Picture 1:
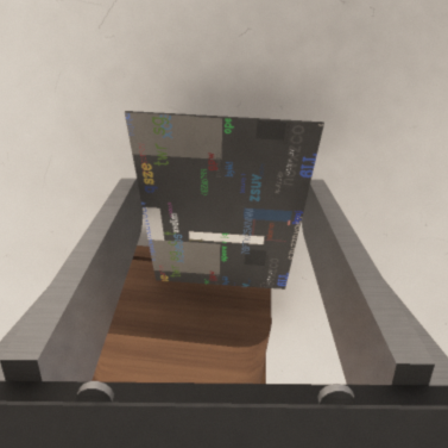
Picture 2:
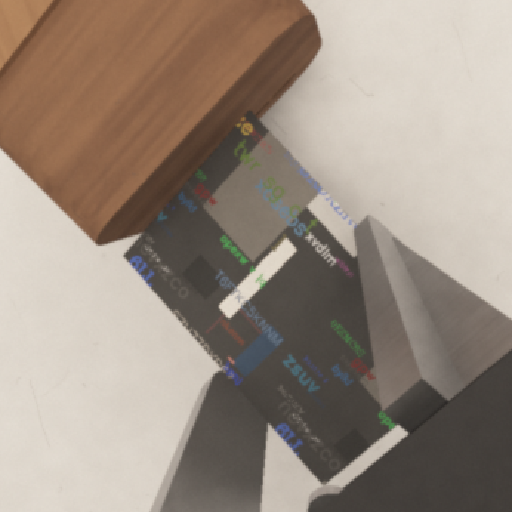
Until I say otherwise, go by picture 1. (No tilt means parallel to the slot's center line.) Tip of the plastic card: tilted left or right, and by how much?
Right by 3°

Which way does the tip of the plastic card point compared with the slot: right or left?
Right

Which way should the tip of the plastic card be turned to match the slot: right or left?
Left

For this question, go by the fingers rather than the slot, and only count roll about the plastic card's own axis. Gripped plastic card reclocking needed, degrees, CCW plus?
+4°

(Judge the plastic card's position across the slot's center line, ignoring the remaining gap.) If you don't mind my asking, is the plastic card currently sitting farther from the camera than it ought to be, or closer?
closer

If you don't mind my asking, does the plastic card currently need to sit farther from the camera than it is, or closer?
farther

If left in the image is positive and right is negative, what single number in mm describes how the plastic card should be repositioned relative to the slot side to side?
+13 mm

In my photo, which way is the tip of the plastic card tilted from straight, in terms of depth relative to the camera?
Away from the camera
